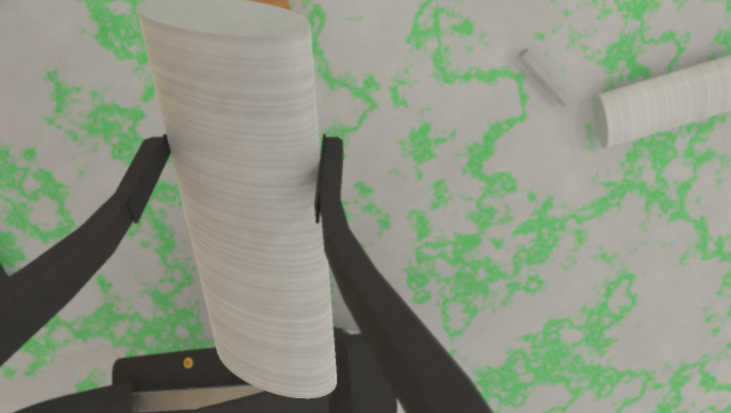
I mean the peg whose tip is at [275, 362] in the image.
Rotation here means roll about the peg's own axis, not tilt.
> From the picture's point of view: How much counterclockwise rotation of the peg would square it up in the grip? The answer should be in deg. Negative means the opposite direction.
+26

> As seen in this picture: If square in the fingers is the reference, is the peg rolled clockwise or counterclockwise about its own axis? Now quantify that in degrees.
clockwise, 26°
